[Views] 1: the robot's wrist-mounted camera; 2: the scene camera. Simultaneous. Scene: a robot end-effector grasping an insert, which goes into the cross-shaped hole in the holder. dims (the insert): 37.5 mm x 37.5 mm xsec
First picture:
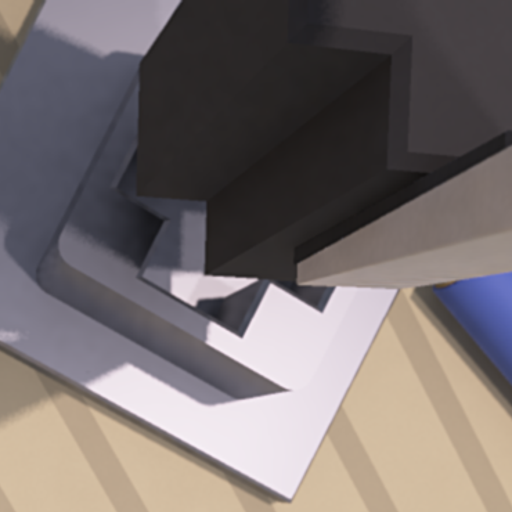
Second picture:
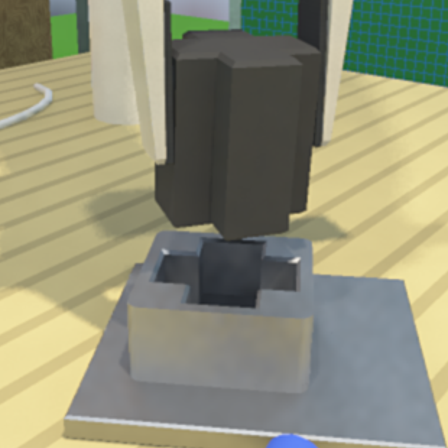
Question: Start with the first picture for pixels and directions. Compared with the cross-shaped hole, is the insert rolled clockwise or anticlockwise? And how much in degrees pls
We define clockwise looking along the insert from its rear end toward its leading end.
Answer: 26° anticlockwise

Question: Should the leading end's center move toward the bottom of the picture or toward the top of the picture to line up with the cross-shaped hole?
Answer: Down

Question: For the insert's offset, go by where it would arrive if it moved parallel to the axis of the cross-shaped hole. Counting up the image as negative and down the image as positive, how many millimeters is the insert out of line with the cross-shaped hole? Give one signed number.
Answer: -2.1 mm

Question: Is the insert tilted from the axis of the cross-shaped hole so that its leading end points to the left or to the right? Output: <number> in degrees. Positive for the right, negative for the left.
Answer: -2

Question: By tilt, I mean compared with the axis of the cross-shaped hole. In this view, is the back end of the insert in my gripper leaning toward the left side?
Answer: No
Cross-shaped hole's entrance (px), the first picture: (246, 196)
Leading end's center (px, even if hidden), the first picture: (264, 144)
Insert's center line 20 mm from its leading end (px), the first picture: (341, 81)
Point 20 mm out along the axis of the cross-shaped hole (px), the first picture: (305, 151)
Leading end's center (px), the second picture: (229, 209)
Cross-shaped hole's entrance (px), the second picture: (227, 269)
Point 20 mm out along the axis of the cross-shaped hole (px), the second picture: (228, 201)
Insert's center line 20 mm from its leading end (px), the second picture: (233, 139)
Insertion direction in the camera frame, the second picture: [-0.02, 0.93, 0.36]
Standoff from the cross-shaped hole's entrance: 15.9 mm
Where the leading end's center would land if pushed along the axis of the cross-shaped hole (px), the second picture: (228, 261)
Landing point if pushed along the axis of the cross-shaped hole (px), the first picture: (221, 181)

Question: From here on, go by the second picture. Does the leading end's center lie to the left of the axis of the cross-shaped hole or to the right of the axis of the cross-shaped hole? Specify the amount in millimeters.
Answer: 0.4 mm right
